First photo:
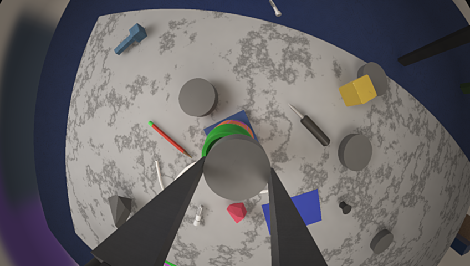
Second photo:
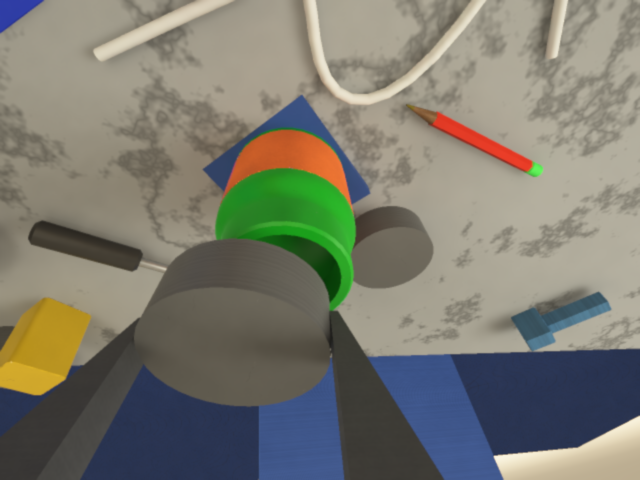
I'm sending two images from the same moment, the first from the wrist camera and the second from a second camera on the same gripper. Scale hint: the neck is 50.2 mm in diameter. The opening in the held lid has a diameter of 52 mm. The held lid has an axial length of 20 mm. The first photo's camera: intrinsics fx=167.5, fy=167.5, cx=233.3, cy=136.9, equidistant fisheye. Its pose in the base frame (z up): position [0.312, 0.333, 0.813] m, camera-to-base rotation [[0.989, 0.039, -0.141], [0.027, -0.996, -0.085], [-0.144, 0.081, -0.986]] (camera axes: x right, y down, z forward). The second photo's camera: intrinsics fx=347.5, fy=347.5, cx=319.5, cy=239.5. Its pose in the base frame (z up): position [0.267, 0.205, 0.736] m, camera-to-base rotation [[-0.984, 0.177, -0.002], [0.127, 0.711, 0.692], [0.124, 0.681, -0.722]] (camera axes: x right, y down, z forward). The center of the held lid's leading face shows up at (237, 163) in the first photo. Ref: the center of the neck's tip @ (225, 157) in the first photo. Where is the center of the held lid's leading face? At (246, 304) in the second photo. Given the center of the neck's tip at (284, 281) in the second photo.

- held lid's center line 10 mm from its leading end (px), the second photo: (241, 328)
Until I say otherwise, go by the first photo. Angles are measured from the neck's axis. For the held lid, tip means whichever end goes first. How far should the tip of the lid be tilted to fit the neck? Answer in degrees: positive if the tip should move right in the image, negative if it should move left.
+2.8°
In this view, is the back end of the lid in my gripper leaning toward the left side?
No
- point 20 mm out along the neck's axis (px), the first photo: (223, 164)
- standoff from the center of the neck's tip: 10.7 mm
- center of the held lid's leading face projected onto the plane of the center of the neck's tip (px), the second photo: (250, 282)
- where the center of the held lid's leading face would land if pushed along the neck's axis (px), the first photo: (238, 159)
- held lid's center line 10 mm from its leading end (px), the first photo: (237, 167)
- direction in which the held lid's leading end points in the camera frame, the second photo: [0.00, -0.60, 0.80]
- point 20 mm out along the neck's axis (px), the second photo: (281, 325)
